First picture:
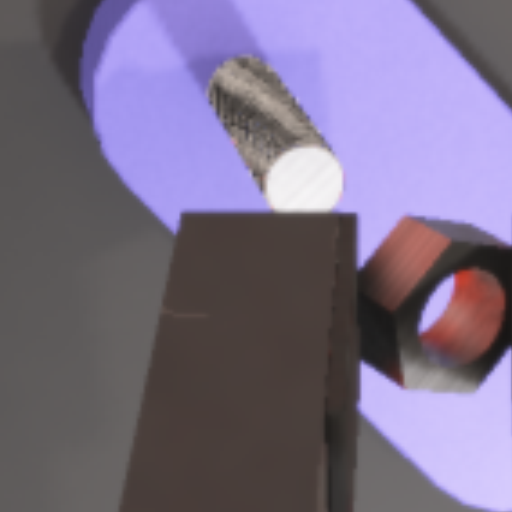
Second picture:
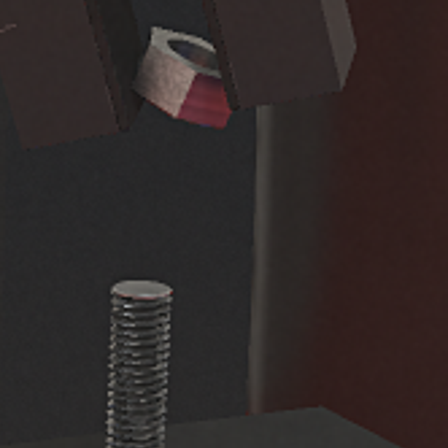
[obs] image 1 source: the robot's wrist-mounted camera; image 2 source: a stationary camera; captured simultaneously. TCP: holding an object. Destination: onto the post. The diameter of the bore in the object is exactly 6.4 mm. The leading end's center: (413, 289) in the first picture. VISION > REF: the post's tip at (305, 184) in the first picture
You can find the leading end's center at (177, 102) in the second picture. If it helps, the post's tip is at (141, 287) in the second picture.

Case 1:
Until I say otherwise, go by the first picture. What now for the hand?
Swing the object's tail end 22° left and 3° toward the top of the picture, pivoting on its leading end. Move the object 0.0029 m left and 0.0010 m toward the top of the picture. Then slide it straight on.
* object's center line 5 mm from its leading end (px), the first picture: (461, 318)
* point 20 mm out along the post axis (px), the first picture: (371, 286)
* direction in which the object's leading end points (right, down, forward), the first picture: [-0.60, -0.28, 0.75]
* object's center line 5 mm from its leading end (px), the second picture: (198, 55)
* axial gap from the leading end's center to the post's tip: 0.0188 m
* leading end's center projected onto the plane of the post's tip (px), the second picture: (169, 292)
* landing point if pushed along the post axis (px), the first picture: (346, 193)
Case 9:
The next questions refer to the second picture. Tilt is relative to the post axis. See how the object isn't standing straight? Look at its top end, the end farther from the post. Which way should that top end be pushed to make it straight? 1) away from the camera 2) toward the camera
1
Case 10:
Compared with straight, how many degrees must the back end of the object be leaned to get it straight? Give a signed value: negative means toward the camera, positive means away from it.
+8°
